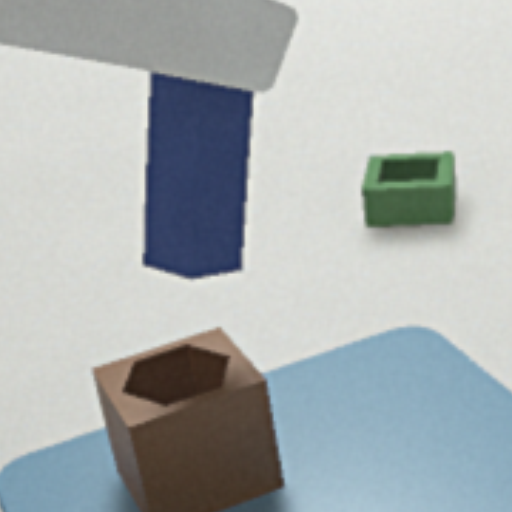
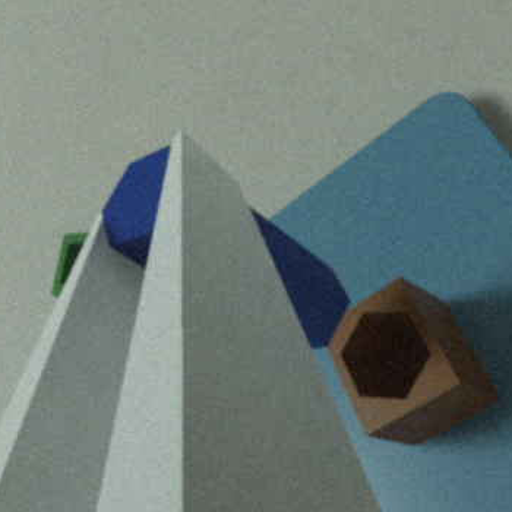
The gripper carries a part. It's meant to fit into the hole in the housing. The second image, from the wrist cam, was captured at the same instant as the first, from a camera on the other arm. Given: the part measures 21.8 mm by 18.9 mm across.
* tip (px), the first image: (193, 257)
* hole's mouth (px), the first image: (176, 374)
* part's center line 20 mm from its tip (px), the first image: (198, 157)
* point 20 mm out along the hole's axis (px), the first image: (158, 283)
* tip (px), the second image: (309, 310)
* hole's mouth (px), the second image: (383, 354)
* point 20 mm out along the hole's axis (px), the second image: (339, 337)
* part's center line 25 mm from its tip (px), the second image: (237, 261)
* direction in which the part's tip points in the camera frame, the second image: [0.68, 0.49, 0.54]
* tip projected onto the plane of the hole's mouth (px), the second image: (356, 329)
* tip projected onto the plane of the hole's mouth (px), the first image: (211, 352)
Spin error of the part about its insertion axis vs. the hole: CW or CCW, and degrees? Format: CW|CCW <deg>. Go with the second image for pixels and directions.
CCW 8
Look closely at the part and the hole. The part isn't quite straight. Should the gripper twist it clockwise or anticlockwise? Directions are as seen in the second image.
clockwise
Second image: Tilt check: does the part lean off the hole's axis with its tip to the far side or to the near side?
near side
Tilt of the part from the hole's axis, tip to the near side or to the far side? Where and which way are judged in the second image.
near side
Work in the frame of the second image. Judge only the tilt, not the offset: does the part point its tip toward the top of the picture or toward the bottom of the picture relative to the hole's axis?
down
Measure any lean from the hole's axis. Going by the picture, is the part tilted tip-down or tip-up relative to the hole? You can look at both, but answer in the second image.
tip-down
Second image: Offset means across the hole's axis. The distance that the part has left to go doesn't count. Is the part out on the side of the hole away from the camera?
Yes
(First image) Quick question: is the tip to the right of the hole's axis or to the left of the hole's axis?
right
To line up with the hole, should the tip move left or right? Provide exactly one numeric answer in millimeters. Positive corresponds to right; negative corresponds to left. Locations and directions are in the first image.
-7.6
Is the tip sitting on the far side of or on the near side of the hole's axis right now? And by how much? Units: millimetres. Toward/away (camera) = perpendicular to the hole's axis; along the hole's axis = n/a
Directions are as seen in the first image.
5.5 mm to the far side
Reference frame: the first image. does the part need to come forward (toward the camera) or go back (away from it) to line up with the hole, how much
forward, 5.5 mm
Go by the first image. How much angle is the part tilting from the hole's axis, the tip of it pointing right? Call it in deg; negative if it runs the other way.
-11
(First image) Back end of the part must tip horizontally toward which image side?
Left
